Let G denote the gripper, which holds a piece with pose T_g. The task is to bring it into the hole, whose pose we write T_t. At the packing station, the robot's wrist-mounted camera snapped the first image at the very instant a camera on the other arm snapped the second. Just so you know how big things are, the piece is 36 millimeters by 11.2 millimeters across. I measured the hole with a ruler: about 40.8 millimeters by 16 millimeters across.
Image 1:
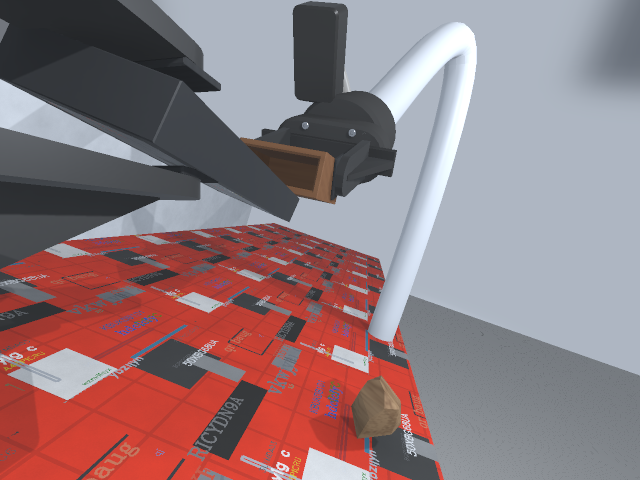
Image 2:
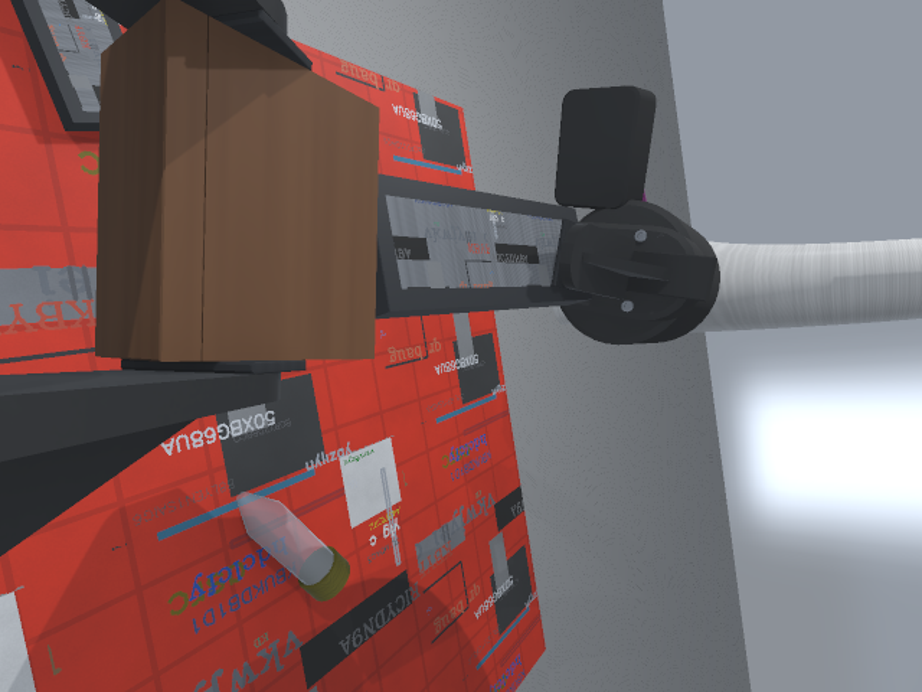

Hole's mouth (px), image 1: (277, 167)
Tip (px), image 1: (258, 195)
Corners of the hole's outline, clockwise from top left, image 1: (244, 144), (318, 158), (311, 190), (238, 175)
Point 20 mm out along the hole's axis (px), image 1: (259, 159)
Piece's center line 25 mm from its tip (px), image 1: (237, 181)
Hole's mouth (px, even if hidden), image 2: (338, 240)
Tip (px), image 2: (365, 247)
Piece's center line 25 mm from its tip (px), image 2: (436, 251)
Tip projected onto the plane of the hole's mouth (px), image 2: (292, 231)
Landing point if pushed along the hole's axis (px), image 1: (277, 199)
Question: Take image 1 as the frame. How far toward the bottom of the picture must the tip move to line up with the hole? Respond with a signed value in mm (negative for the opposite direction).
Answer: -15.3
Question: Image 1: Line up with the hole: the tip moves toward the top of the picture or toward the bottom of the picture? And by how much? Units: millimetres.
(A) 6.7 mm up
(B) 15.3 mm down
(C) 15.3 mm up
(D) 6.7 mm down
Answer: C
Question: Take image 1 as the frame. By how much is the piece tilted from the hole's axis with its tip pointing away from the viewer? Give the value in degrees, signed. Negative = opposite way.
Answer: 5.6
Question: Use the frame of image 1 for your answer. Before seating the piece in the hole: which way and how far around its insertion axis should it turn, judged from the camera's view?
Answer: counterclockwise 9.9°
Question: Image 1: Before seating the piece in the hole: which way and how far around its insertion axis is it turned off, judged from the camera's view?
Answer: clockwise 9.9°
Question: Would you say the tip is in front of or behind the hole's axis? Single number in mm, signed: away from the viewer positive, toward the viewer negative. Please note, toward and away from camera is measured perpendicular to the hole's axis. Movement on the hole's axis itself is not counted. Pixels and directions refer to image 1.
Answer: -5.4
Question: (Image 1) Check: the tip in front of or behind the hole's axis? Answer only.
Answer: In front
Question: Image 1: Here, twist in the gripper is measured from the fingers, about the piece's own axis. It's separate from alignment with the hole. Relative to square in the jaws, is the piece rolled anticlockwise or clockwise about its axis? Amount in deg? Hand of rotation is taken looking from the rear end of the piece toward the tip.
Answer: 21.0° clockwise
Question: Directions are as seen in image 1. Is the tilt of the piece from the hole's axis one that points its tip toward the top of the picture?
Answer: No
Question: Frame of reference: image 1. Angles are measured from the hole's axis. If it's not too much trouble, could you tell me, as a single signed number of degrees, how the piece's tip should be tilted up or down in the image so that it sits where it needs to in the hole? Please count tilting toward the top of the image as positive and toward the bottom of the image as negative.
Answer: +8.6°
